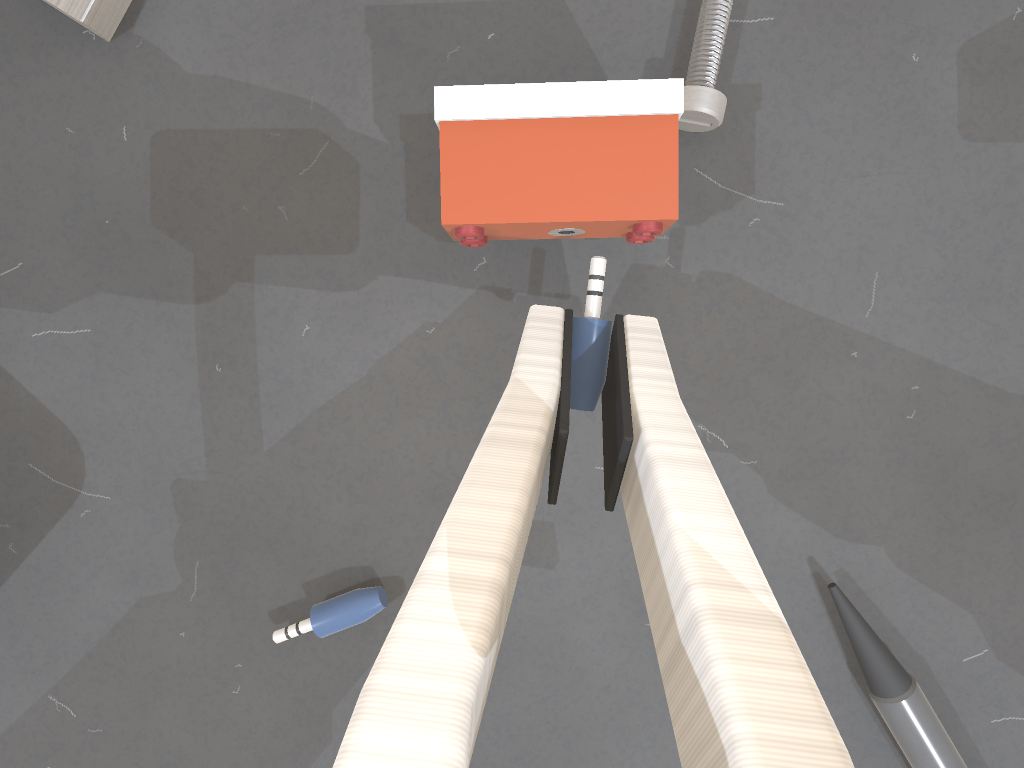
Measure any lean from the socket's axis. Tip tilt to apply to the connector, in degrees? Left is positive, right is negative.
+7°
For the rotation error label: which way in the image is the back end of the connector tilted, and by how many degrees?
Left, 7°
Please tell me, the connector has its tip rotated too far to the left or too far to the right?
Too far to the right.
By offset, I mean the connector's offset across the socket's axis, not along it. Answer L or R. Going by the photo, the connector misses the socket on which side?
R
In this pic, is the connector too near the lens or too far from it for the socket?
Too near
